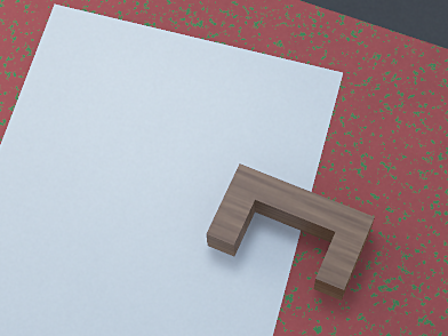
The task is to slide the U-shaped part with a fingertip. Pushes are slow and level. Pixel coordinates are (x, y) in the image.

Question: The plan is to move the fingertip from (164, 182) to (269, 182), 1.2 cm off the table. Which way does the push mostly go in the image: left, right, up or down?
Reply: right

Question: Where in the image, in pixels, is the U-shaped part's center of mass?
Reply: (293, 223)

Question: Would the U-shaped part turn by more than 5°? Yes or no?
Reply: Yes
